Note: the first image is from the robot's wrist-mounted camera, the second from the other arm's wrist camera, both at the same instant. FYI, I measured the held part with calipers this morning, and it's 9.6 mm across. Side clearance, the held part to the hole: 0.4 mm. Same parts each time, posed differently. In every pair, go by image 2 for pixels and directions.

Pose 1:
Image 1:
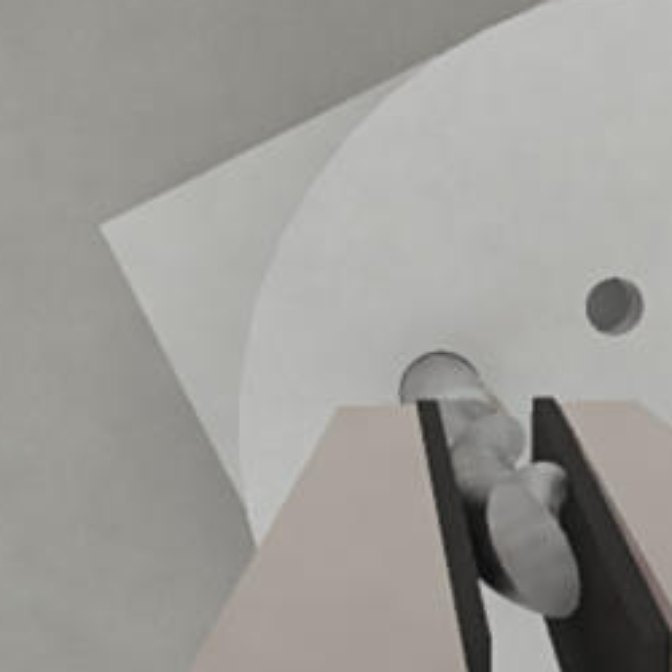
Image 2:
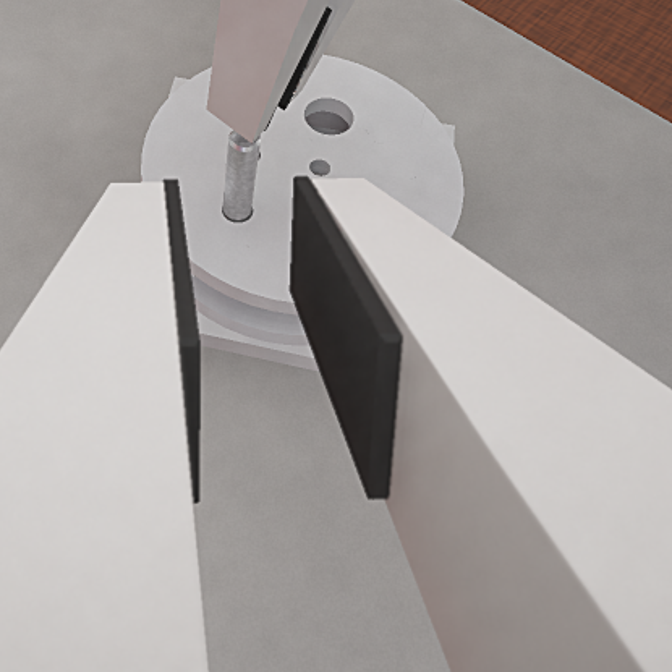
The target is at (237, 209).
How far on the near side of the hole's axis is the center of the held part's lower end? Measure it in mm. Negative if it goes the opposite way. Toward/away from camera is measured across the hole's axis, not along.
0.1
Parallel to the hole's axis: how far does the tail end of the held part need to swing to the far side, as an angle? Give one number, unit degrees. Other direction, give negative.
1
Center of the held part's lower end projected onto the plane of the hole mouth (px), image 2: (236, 210)

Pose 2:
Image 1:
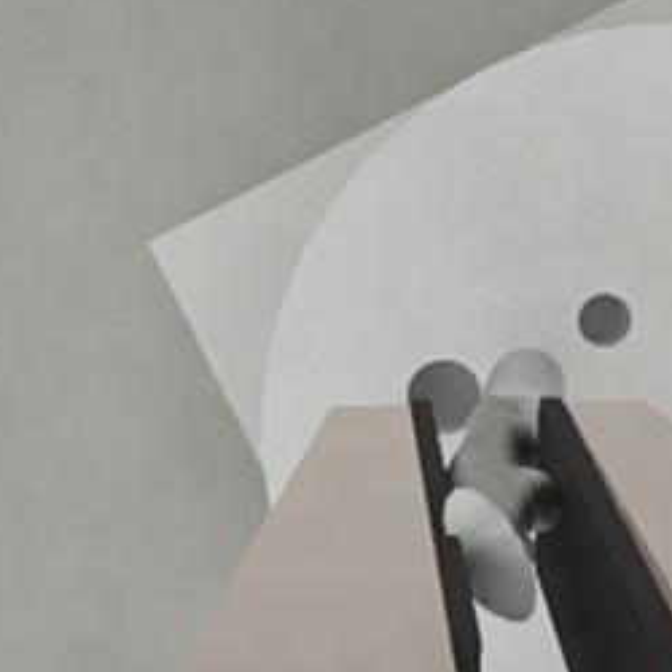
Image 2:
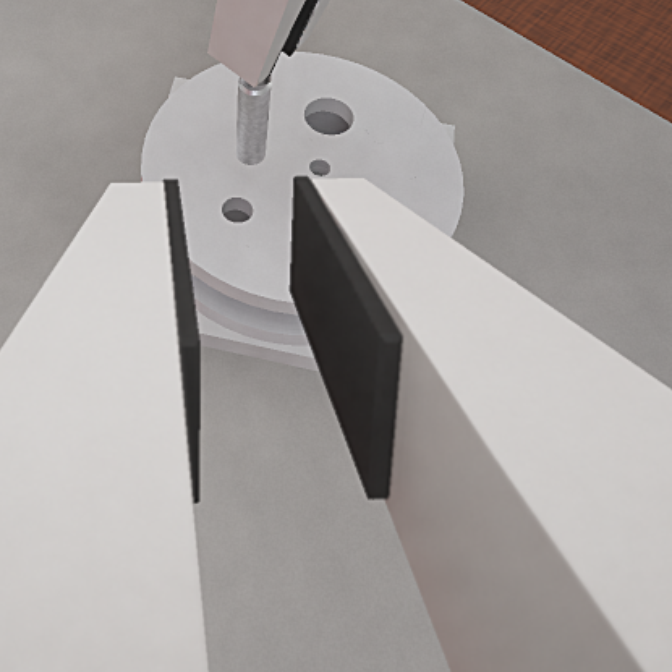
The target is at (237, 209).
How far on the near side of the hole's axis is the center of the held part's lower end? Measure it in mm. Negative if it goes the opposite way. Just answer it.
-10.6
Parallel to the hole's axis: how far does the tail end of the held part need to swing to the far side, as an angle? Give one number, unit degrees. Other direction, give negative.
5
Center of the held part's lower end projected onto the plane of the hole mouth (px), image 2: (246, 185)

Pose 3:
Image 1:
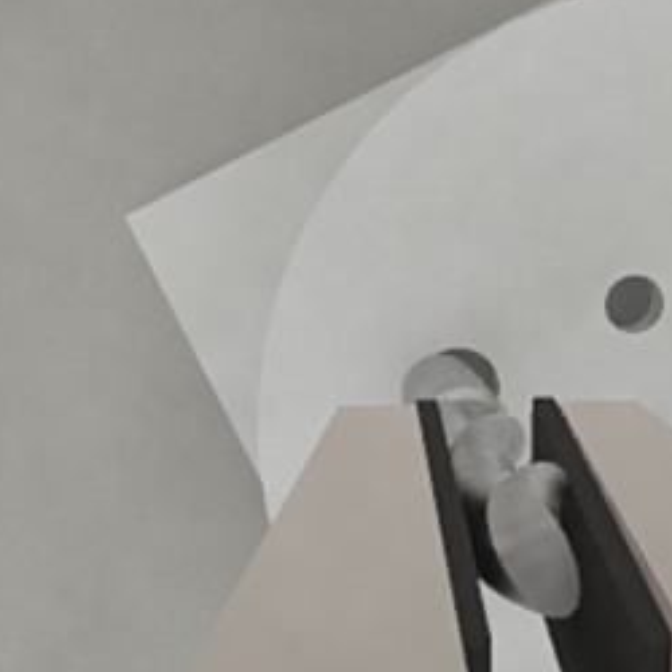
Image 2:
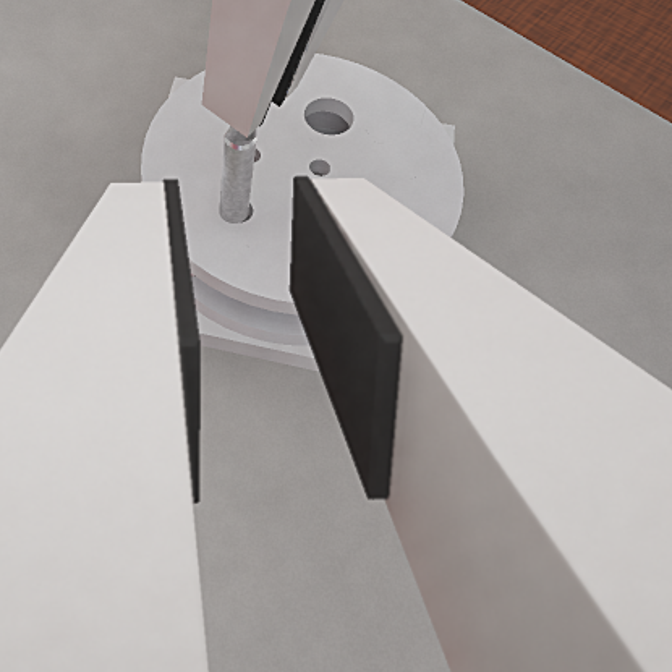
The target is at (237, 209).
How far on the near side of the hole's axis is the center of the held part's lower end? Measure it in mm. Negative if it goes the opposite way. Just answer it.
2.2
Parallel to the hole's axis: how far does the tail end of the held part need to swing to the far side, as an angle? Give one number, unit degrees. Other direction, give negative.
-2
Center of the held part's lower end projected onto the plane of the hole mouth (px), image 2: (233, 214)

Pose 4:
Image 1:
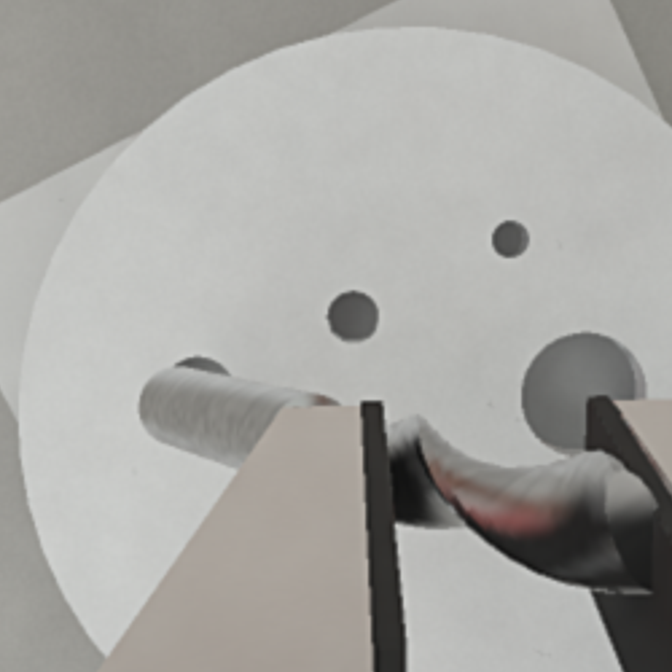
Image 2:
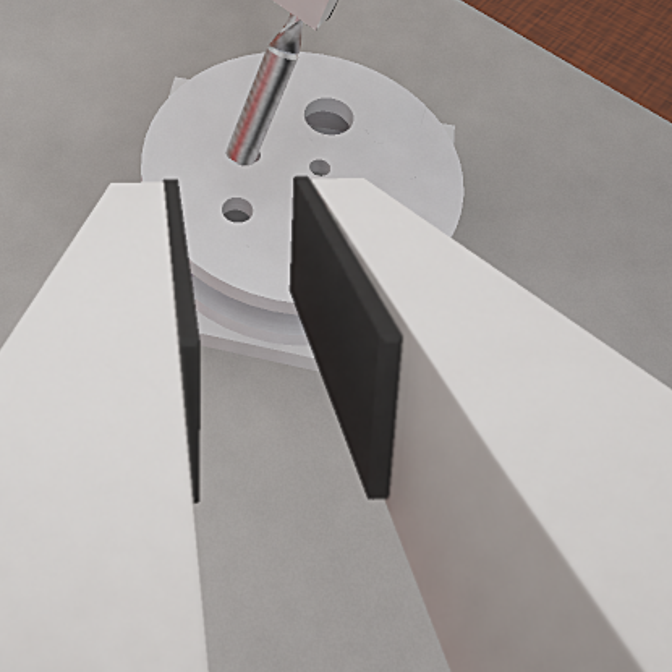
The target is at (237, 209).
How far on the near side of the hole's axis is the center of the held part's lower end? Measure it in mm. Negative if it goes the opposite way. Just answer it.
-0.7
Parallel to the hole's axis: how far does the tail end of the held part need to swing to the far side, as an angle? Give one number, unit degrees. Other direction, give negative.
-25
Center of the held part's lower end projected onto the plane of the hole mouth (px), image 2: (233, 207)
